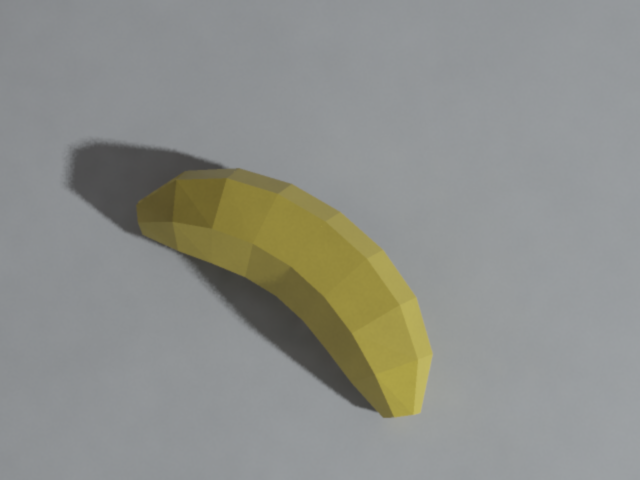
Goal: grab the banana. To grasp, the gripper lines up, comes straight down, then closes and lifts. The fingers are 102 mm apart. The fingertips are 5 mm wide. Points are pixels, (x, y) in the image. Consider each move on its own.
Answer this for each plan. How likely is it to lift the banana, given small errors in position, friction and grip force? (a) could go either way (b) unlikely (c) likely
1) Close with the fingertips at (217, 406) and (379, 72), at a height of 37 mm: b
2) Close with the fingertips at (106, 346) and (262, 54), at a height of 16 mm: a
